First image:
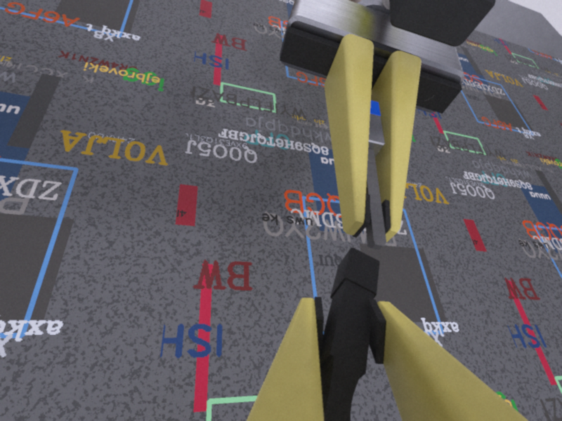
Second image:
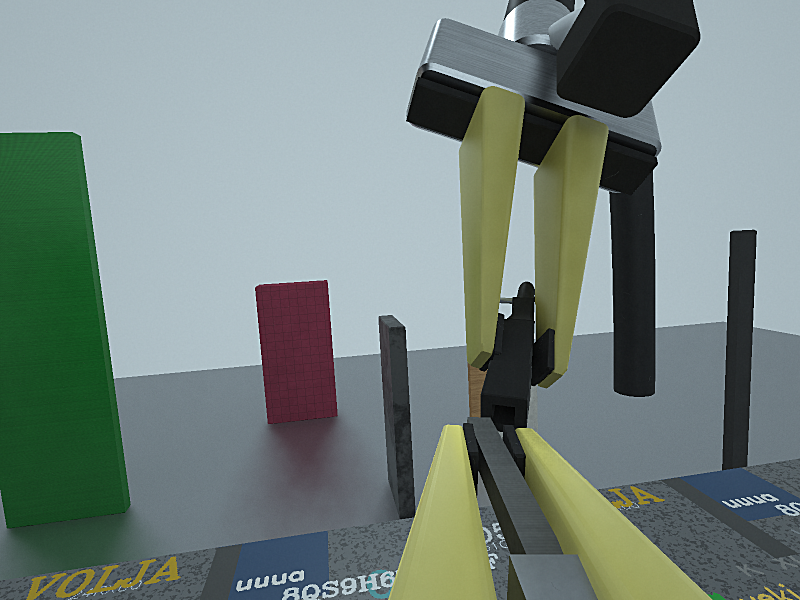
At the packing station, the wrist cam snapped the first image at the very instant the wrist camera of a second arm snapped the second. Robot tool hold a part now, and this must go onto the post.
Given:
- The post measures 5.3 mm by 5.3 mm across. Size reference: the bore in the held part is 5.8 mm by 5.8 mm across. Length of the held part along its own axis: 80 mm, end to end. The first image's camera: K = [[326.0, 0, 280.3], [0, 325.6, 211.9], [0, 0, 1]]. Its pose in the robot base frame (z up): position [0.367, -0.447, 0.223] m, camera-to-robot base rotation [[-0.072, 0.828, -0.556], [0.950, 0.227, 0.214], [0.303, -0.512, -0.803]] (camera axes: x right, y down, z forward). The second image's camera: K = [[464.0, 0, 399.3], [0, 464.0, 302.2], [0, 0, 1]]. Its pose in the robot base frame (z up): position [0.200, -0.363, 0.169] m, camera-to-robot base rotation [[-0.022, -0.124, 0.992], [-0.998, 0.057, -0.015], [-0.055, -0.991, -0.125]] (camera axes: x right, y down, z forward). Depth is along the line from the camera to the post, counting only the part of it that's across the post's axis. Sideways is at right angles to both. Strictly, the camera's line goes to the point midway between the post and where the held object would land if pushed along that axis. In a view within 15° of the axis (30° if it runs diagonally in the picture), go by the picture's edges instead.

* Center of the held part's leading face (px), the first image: (358, 263)
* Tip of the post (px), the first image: (377, 247)
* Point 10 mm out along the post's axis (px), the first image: (380, 270)
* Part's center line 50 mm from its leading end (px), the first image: (335, 392)
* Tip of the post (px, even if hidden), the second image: (477, 426)
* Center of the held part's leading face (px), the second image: (503, 414)
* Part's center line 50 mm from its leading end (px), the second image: (520, 325)
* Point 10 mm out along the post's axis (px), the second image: (470, 410)
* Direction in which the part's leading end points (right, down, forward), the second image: [-0.31, 0.42, -0.86]
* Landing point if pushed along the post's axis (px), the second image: (511, 428)
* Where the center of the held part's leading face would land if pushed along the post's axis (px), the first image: (356, 244)

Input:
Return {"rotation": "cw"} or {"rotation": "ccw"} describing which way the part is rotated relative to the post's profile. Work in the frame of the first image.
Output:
{"rotation": "cw"}

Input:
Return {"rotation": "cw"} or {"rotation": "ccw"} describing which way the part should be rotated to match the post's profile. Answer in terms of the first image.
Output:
{"rotation": "ccw"}

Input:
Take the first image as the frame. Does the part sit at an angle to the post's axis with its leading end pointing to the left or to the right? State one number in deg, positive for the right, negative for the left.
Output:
8

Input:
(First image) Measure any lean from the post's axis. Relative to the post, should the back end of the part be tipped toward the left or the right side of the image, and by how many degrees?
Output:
Toward the right side, 8 degrees

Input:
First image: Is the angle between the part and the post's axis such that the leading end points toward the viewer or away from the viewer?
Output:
Away

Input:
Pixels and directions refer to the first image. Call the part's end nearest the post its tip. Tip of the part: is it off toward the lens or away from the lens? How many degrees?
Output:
Away from the lens, 25°

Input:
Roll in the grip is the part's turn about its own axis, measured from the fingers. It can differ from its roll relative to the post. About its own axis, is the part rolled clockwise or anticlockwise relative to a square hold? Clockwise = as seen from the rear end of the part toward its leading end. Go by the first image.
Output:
Clockwise

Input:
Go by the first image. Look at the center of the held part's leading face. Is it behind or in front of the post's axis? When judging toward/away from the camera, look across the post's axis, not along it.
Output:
In front

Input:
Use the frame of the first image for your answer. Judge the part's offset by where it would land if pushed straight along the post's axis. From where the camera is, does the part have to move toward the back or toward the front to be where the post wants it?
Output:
back

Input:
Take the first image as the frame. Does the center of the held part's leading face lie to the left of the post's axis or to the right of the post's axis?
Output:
Left
